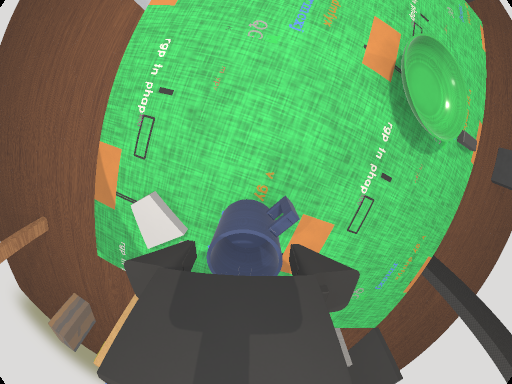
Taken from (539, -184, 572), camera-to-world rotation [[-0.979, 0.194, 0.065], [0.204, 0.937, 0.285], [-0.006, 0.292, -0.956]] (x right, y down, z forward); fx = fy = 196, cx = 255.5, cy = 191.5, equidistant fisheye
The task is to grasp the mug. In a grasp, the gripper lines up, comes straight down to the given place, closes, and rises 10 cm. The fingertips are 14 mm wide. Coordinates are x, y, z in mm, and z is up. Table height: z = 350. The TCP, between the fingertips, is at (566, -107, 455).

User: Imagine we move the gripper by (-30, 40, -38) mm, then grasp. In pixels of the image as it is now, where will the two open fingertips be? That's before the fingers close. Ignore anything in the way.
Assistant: (249, 256) and (318, 256)

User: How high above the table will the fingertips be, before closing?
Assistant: 67 mm

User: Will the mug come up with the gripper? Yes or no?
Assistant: Yes

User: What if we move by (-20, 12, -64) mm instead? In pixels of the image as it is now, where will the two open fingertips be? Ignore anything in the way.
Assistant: (234, 222) and (300, 223)

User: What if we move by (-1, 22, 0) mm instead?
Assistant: (206, 271) and (294, 273)
